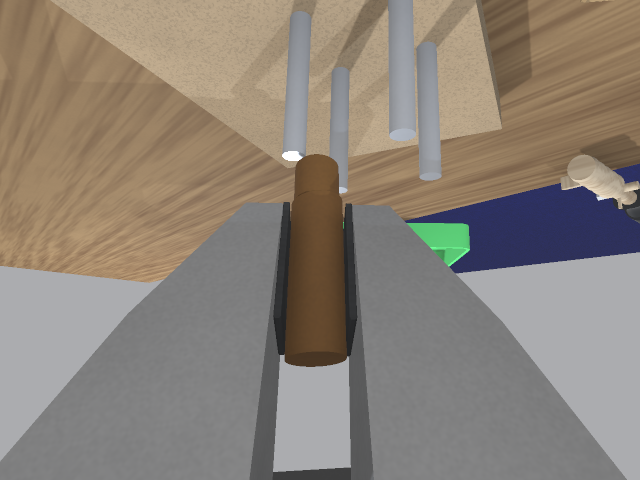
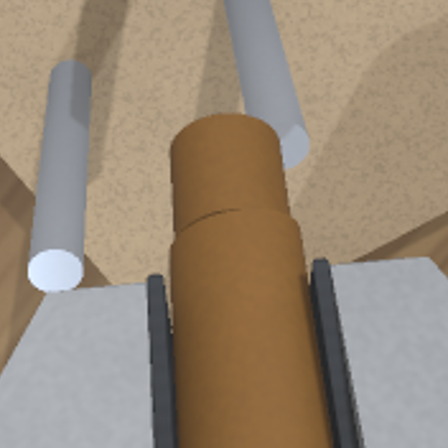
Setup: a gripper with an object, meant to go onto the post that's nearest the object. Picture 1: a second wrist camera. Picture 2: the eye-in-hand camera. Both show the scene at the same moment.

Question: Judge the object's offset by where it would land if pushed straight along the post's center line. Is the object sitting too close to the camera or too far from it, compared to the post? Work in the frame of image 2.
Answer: Too close
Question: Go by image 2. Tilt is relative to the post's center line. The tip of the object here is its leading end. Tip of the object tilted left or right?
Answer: Right
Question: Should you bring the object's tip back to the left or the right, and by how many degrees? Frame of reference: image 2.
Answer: The left, 3°
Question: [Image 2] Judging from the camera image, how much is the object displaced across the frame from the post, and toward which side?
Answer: 5.1 mm toward the left
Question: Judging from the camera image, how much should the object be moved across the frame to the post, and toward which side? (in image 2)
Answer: 5.1 mm toward the right
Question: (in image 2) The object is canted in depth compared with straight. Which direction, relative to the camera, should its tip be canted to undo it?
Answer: Away from the camera
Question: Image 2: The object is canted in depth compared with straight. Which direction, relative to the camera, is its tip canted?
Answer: Toward the camera
